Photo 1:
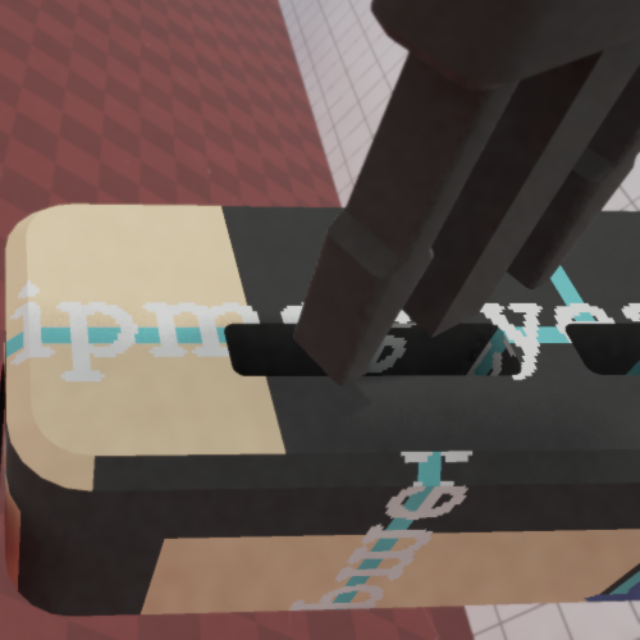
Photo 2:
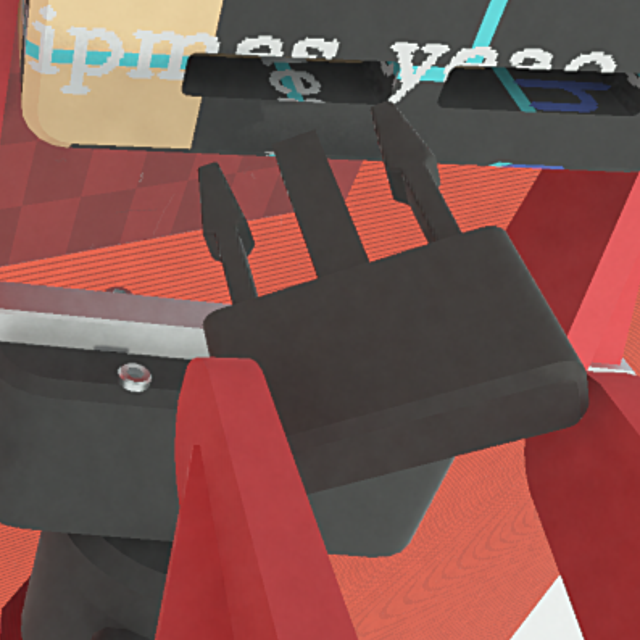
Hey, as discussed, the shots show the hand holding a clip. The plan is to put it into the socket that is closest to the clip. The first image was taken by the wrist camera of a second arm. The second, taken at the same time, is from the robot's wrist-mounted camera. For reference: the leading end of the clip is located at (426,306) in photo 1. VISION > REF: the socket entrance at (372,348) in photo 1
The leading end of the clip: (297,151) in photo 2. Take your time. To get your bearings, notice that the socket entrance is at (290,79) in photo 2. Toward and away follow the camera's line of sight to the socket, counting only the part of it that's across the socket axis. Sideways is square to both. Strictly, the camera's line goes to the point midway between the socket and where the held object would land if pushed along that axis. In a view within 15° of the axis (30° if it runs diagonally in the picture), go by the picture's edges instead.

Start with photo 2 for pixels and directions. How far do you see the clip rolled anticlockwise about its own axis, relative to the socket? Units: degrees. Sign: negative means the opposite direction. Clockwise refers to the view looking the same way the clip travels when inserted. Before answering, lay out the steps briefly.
Across its tip, its midline runs from (203,184) to (396,117)
Matched to the socket, that would run from (200,147) to (392,156)
So it's rolled about 27° anticlockwise
So: 27
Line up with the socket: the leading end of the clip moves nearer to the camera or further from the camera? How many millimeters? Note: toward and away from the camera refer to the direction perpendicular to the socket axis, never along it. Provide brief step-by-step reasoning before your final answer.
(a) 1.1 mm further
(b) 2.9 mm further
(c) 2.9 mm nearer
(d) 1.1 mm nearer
Photo 2: tip at (297,151), socket at (290,79)
Photo 1: tip at (426,306), socket at (372,348)
Let g be the gap along the axis, d the offset away from photo 2's camera, and s the offset to the right in photo 2
s ≈ -2.1 mm
In photo 2 it looks 7.6 mm out along the axis: 0.56 g + 0.83 d + 0.01 s = 7.6
In photo 1 it looks 4.4 mm out along the axis: 0.71 g - 0.27 d + 0.65 s = 4.4
Solving: g = 9.2 mm, d = 2.9 mm
So: c
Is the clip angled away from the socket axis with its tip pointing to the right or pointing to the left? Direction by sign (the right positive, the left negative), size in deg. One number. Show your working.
Tip at (297,151)
30 mm back along its center line: (370,342)
If it were straight, that would be at (370,342)
The difference has a component of 0.0 px to the right
At about 11.79 px/mm, that's 0.0 / 11.79 = 0.0 mm
Its back end leans asin(0.0 / 30) = 0° that way
So: 0
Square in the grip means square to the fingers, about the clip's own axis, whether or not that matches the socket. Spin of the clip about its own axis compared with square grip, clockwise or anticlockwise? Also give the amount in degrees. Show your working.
Across its tip, its midline runs from (203,184) to (396,117)
Square in the fingers, that would run from (200,147) to (392,156)
So it's rolled about 27° anticlockwise
So: 27 deg anticlockwise
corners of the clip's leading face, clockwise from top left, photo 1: (290,335), (498,239), (551,280), (339,387)
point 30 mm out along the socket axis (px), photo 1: (549,11)
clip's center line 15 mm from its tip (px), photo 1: (524,134)
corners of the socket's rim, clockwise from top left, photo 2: (188,51), (403,62), (387,105), (179,95)
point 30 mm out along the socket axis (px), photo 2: (358,245)
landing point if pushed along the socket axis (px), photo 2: (279,106)
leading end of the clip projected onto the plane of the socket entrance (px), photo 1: (382,384)
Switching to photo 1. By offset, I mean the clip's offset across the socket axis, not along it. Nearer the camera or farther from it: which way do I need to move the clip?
Farther from it.
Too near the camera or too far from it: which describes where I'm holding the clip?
Too near the camera.
